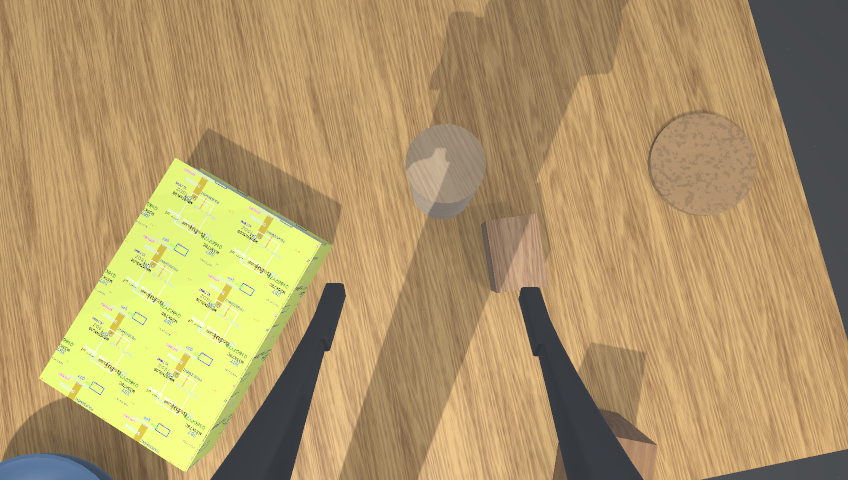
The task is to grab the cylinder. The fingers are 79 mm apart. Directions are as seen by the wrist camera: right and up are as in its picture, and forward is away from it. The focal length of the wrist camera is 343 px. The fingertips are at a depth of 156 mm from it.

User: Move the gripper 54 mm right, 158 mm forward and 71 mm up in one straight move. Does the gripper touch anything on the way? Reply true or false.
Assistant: true
